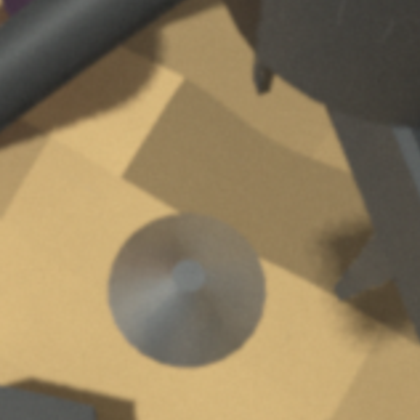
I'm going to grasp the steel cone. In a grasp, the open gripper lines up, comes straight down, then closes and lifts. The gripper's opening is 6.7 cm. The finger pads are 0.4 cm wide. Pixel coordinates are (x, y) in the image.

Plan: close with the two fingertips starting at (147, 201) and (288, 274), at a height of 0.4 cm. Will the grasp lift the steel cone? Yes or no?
No
